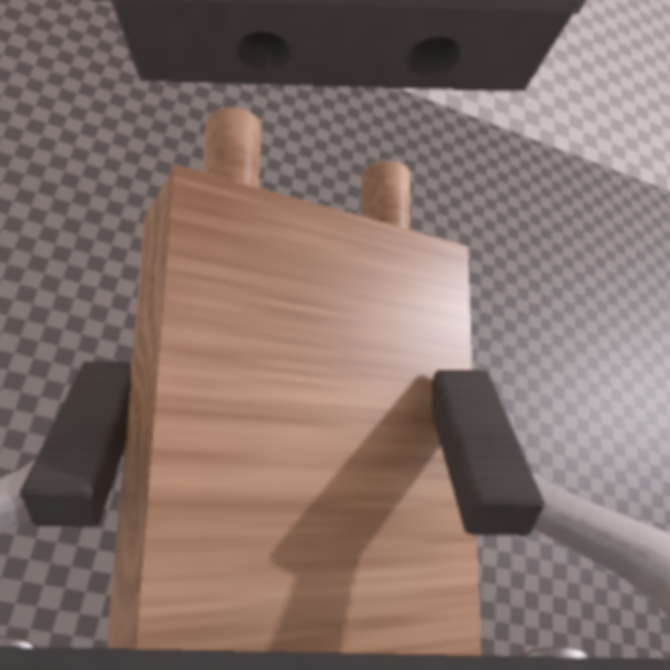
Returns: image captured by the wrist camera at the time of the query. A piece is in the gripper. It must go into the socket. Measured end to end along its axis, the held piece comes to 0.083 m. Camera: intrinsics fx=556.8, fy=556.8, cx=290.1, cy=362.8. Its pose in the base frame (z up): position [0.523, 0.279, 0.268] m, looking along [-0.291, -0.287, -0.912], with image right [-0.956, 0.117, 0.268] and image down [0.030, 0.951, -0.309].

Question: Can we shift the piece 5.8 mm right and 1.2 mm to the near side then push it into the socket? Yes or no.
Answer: No. Roll the piece 26 degrees counterclockwise, as seen from its back end. Then make that move, and guide it straight in.
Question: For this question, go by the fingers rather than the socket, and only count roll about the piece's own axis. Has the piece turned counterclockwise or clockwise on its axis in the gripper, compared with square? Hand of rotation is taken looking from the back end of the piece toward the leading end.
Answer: Clockwise
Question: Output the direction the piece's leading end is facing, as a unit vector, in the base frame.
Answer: [-0.12, -0.98, 0.13]
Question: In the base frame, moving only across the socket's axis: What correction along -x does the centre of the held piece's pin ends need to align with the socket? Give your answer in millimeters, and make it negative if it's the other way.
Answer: 5.0
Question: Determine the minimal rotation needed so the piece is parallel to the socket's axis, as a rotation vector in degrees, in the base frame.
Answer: [0, 0, 0]
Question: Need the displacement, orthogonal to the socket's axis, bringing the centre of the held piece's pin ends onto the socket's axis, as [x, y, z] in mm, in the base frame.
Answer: [-5.0, 1.0, 3.0]
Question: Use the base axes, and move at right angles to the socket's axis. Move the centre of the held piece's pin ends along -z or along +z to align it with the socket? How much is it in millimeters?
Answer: +z, 3.0 mm
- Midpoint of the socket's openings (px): x=348, y=54
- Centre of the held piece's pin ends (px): x=314, y=148
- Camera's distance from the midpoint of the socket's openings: 11.3 cm
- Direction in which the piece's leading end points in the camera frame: [0.03, -0.98, 0.20]
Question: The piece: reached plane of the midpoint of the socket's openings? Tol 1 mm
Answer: No
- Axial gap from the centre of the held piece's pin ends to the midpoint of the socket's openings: 17.5 mm
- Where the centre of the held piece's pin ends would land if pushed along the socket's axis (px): x=316, y=60
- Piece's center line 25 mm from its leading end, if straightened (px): x=312, y=286
